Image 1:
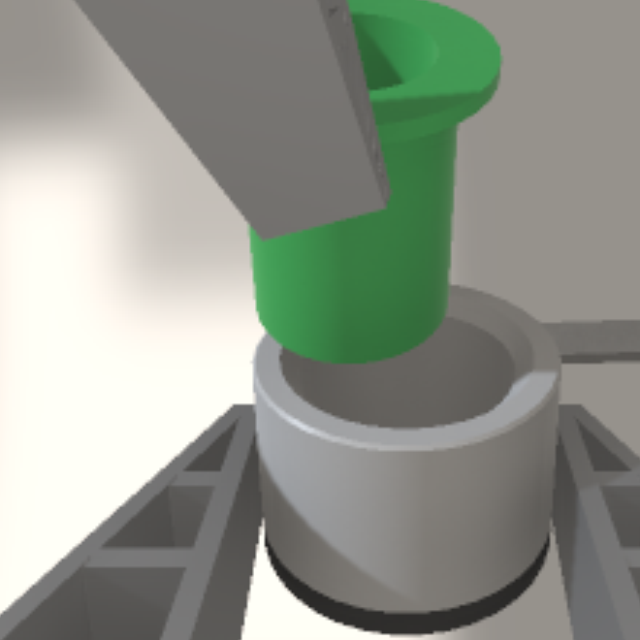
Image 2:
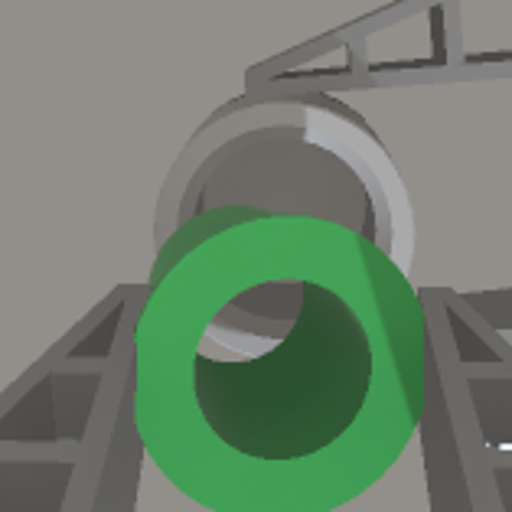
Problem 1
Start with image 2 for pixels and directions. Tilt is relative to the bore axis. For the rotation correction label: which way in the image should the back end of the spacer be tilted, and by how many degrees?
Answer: Left, 12°
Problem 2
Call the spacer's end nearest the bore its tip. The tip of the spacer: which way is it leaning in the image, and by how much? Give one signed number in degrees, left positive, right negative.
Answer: 12°
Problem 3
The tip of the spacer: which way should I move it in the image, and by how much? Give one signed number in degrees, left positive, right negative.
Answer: -12°
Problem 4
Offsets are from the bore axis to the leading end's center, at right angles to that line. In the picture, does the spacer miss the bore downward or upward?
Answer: It misses downward in the picture.
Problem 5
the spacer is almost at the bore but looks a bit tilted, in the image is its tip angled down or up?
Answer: its tip is angled down.
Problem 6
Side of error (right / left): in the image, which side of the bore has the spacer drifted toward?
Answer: Left
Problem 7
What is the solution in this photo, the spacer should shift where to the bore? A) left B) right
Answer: B
